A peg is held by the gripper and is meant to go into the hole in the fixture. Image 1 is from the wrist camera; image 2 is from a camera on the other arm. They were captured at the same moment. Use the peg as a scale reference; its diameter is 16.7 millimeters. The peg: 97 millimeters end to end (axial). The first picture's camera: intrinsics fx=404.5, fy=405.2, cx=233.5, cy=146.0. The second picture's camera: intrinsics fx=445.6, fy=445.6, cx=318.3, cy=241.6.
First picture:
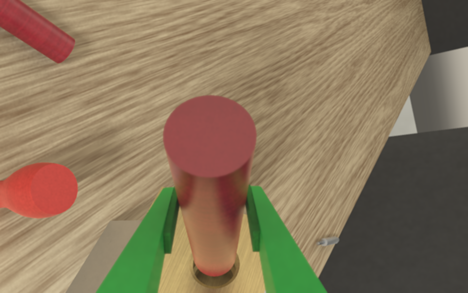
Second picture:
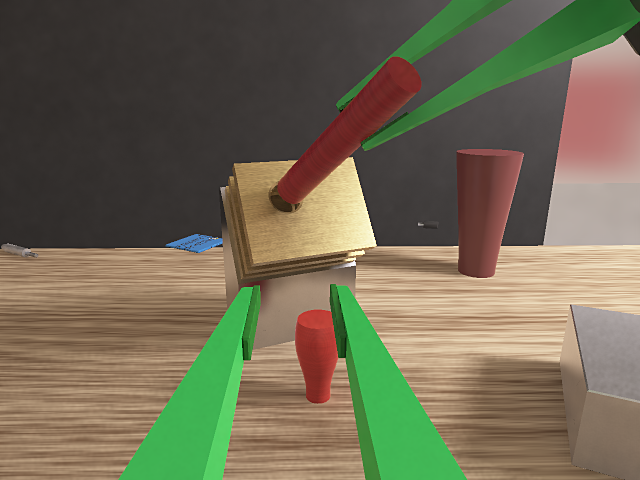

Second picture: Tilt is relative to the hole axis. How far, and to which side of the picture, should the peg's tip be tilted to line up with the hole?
11° to the right
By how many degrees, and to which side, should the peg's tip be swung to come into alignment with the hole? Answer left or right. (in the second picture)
11 degrees, right
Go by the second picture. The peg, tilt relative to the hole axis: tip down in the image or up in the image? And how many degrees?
down, 5°
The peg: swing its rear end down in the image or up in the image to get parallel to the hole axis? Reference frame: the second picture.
down
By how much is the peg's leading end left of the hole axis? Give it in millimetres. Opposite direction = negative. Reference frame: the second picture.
0
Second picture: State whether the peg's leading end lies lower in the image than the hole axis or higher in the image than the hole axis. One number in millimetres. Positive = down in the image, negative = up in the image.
0
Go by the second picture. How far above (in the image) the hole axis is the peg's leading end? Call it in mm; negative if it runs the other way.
0
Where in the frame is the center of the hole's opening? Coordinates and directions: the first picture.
[214, 263]
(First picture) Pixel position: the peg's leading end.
[214, 254]
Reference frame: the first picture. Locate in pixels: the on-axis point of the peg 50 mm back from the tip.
[213, 215]
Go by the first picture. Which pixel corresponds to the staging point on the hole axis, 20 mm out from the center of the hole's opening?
[215, 241]
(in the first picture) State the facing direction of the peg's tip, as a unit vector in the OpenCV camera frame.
[-0.03, 0.46, 0.89]
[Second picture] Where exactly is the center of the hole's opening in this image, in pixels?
[286, 196]
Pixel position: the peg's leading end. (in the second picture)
[290, 190]
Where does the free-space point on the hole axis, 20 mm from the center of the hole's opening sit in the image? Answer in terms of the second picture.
[296, 181]
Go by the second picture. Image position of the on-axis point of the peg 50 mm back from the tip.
[339, 141]
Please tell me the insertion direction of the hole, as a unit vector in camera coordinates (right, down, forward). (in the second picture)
[-0.33, 0.31, 0.89]
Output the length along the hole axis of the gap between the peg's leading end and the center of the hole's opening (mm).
9 mm
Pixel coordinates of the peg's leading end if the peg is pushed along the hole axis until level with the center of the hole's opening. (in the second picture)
[286, 196]
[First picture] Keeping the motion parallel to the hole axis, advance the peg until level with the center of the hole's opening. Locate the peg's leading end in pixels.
[214, 263]
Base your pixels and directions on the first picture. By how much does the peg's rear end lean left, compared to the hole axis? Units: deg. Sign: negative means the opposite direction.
1
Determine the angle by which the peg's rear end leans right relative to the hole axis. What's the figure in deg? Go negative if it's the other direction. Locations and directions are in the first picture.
-1
